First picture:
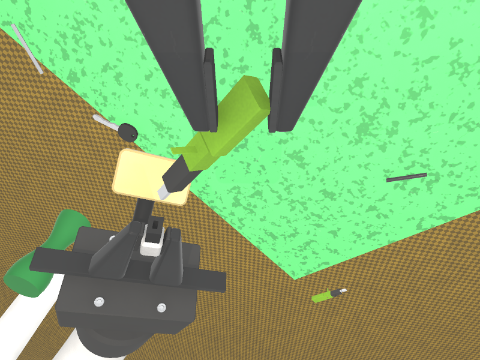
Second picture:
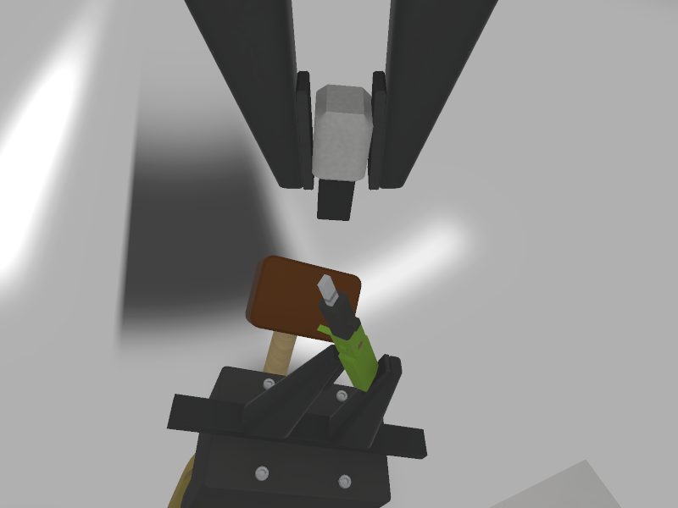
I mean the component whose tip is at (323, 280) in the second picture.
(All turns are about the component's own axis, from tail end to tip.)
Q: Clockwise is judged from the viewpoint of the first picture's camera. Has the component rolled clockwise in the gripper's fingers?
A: No
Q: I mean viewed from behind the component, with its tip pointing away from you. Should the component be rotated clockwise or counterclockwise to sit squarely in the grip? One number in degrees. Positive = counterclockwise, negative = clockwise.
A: -31.0
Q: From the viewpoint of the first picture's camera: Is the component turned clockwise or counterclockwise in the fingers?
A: Counterclockwise
